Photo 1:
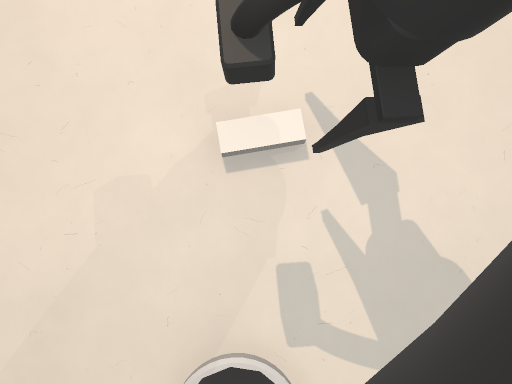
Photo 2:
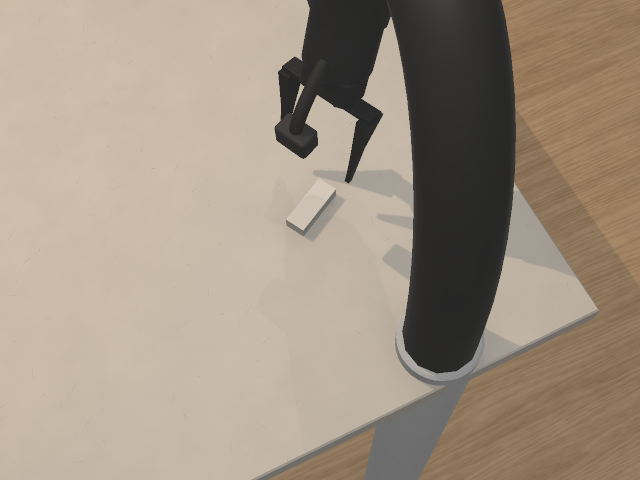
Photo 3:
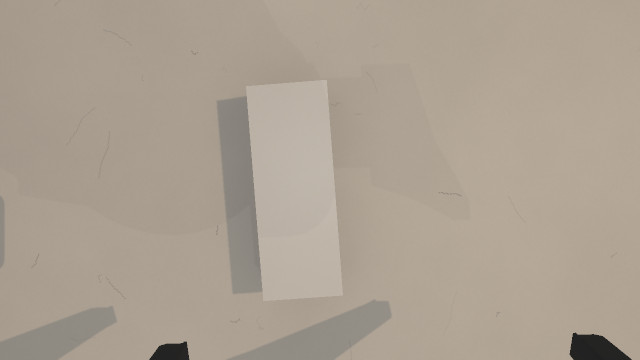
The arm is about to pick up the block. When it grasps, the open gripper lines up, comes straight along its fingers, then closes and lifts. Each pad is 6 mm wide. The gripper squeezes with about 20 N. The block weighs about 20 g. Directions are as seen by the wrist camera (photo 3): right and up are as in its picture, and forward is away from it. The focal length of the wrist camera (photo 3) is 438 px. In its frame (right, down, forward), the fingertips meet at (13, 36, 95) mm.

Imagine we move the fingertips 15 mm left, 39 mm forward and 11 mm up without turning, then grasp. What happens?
It's held firmly, and lifts cleanly.

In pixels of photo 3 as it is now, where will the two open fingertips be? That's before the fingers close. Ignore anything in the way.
(179, 266) and (449, 259)
